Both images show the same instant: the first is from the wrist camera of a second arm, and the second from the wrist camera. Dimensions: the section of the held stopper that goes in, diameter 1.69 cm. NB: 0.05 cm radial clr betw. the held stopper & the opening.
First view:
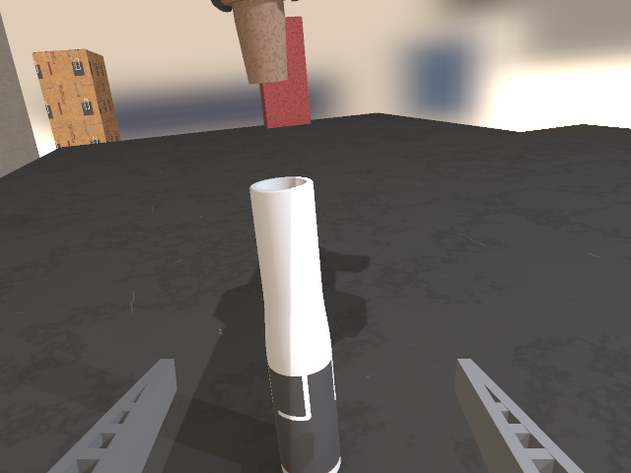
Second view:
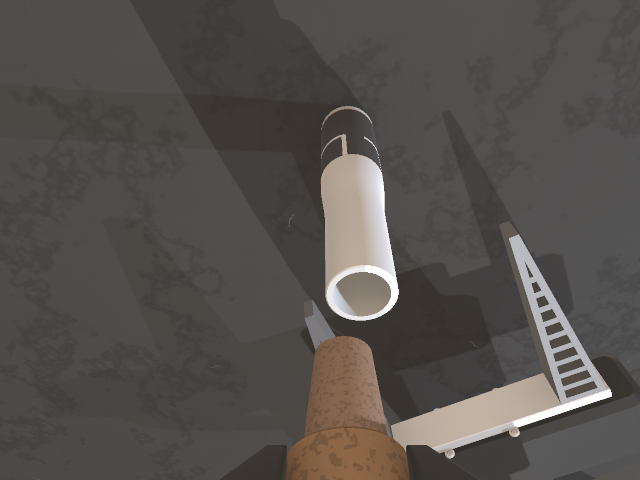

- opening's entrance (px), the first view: (281, 183)
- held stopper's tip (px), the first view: (268, 81)
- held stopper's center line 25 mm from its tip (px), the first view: (257, 3)
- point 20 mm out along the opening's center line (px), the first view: (275, 125)
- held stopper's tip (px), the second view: (343, 355)
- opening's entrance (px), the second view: (361, 294)
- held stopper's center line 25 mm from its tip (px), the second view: (346, 455)
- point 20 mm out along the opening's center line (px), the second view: (366, 343)
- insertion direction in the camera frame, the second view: [0.00, -0.57, 0.82]
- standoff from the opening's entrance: 33.9 mm
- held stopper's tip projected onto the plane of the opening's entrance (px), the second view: (339, 266)
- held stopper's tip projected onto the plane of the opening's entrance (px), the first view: (278, 176)
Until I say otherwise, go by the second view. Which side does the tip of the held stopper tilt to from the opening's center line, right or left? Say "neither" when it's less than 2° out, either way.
neither
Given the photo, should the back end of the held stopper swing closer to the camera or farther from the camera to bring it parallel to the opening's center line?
closer
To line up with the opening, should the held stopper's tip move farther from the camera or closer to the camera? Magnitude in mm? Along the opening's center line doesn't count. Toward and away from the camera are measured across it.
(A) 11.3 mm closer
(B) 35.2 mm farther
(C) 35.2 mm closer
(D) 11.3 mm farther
D
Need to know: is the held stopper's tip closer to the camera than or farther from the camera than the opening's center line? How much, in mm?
closer, 11.3 mm
